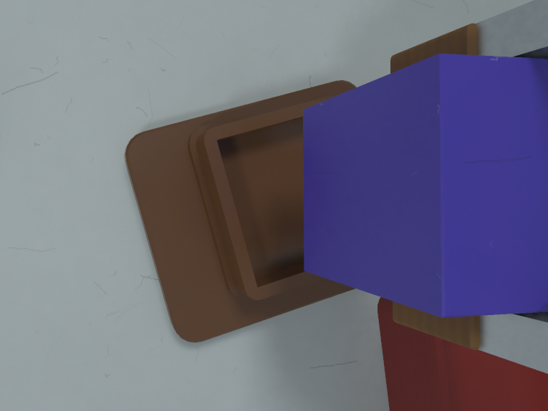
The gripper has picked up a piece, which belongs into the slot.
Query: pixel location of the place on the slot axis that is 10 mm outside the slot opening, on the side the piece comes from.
(321, 192)

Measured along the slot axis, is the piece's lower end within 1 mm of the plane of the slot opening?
No

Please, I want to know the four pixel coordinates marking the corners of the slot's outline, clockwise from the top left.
(216, 139), (353, 102), (391, 243), (257, 287)

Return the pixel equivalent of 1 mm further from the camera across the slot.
3.1

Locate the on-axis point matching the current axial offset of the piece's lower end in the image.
(355, 192)

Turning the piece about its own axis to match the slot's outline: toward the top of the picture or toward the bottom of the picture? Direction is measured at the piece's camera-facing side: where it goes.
Down

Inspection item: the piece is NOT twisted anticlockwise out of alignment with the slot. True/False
True

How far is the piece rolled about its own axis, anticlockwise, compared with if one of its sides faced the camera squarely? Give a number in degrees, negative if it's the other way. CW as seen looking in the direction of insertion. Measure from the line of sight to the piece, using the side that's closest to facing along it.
-1

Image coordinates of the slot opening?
(306, 193)

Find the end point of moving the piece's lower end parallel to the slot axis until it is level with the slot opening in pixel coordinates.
(323, 191)

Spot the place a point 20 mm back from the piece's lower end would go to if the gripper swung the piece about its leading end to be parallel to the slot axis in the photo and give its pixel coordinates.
(429, 188)

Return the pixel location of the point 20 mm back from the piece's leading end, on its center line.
(429, 188)

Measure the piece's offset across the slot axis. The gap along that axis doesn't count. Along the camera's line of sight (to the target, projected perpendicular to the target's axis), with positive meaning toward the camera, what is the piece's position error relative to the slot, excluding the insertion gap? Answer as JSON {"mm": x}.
{"mm": -5.6}

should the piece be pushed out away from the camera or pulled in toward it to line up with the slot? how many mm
pulled in toward the camera, 5.6 mm

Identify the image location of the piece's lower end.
(376, 189)
